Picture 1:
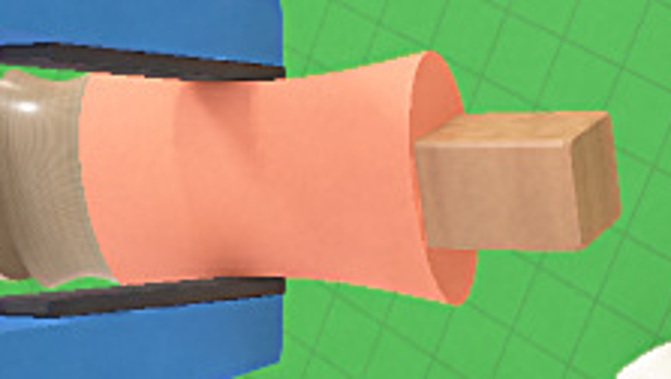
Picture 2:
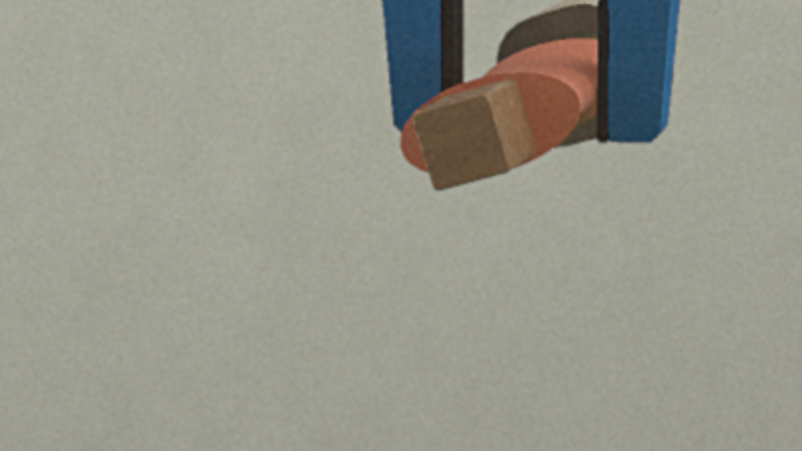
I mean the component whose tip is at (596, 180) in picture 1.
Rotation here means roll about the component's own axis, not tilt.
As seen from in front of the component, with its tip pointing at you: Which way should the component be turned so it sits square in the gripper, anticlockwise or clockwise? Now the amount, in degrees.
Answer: clockwise, 17°
